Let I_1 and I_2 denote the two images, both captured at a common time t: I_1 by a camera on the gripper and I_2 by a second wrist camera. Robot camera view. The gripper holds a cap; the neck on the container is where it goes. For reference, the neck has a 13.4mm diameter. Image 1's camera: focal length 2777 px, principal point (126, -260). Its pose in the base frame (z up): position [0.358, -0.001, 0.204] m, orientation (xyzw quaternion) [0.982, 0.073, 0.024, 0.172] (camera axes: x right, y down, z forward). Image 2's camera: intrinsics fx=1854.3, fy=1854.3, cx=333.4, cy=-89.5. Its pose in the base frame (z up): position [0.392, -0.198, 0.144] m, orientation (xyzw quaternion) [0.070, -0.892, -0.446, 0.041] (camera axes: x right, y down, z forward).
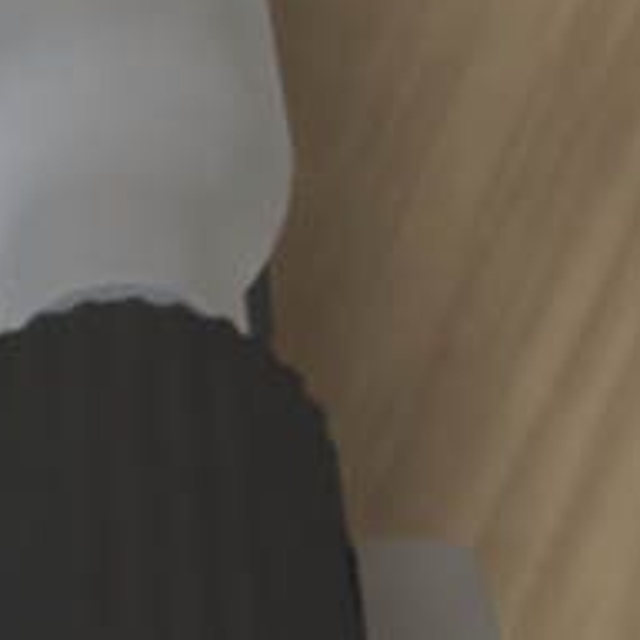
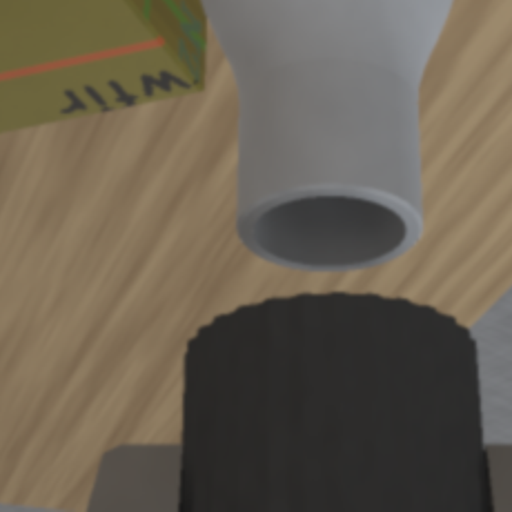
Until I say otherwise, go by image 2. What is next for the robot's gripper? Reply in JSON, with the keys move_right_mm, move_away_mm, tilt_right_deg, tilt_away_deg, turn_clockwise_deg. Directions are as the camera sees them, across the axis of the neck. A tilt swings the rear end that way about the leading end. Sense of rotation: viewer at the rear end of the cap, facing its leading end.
{"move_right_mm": 0.0, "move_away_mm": -0.9, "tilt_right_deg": -1, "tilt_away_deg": 0, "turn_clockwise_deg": 0}

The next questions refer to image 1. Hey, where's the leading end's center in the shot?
(125, 482)

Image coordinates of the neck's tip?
(121, 393)

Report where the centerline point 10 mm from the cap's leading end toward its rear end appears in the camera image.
(128, 617)

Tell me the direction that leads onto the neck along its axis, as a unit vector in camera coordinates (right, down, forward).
[-0.02, -0.34, 0.94]

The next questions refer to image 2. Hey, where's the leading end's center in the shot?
(330, 355)

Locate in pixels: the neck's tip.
(329, 232)

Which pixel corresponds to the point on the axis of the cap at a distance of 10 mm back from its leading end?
(333, 498)

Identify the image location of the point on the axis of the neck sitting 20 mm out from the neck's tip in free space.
(332, 509)

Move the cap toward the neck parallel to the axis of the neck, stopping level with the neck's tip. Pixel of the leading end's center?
(329, 238)

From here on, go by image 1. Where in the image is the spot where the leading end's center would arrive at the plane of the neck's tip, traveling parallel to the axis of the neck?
(121, 377)

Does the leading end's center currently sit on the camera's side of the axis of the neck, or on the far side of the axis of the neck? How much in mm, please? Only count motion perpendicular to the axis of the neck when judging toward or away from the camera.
Camera's side, 0.9 mm

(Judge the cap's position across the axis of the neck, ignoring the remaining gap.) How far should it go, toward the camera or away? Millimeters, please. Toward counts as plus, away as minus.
-0.9 mm
